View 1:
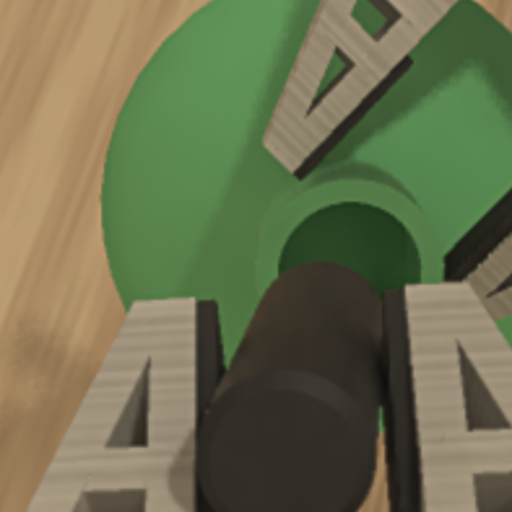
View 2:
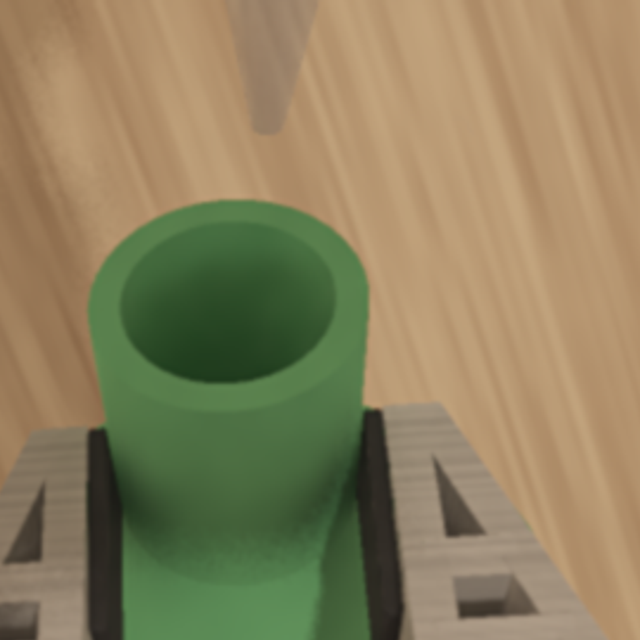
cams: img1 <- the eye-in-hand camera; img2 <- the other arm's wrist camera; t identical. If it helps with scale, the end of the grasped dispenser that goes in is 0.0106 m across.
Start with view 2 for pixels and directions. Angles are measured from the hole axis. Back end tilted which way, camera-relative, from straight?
Away from the camera.

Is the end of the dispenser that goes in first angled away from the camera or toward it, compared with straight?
toward
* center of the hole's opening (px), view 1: (349, 274)
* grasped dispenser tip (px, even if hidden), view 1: (333, 278)
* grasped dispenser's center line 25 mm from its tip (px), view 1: (318, 331)
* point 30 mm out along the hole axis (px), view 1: (362, 329)
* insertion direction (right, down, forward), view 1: [0.06, -0.34, 0.94]
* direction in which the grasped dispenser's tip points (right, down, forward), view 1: [0.14, -0.35, 0.93]
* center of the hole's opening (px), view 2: (227, 299)
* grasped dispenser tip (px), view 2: (267, 124)
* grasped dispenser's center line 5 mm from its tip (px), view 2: (270, 53)
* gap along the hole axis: 15.3 mm
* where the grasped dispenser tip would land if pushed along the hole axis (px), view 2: (270, 296)
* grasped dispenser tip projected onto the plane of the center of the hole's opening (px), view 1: (329, 254)

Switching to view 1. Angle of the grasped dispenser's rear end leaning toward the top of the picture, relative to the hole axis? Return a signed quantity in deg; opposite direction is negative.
-1

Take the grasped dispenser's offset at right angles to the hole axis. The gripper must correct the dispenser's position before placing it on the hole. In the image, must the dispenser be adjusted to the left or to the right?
To the right

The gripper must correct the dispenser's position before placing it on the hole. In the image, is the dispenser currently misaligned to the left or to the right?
To the left
